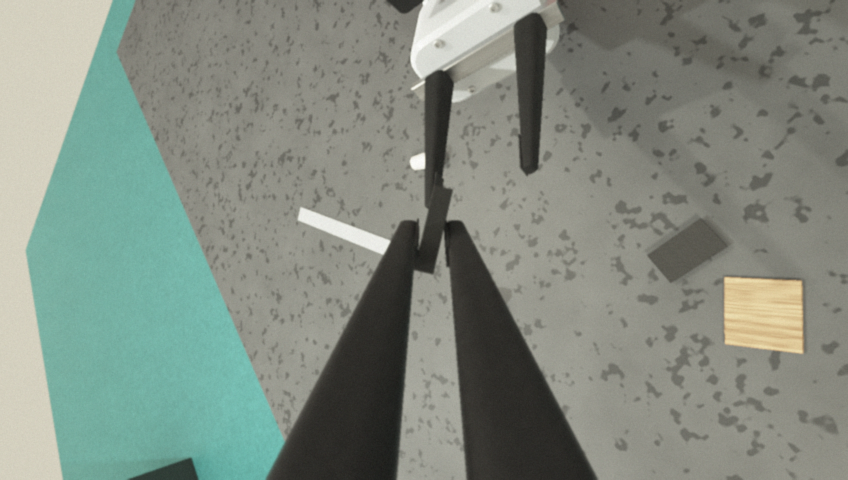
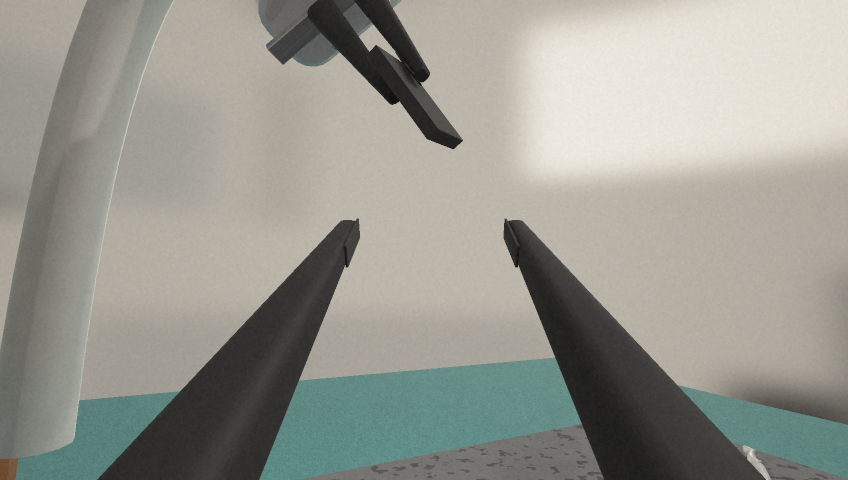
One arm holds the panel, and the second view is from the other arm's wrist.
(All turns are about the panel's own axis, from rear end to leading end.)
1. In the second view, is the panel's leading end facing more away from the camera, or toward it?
Toward
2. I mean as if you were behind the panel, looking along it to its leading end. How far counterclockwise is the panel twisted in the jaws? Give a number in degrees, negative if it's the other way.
-13
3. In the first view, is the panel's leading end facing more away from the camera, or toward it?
Away
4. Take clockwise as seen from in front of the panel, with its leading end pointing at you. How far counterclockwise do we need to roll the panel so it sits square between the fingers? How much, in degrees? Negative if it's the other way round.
-13
